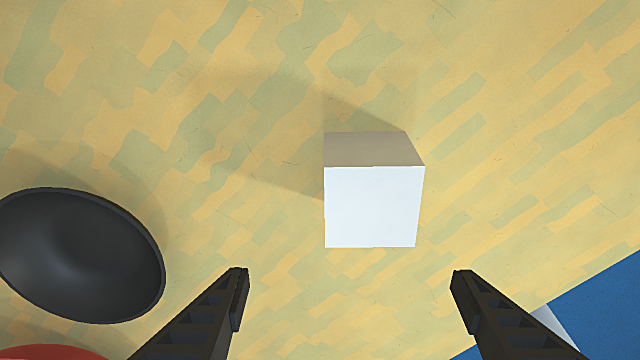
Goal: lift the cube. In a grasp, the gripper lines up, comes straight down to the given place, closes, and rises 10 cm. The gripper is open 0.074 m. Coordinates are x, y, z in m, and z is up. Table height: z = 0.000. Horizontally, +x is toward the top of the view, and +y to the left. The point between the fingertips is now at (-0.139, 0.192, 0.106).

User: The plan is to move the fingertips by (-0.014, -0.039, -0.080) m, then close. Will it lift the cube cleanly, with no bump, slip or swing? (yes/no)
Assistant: no

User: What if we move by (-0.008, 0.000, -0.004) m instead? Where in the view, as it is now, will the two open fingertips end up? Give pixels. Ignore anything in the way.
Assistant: (253, 284) and (444, 286)

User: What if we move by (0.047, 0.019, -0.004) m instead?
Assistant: (179, 155) and (413, 157)
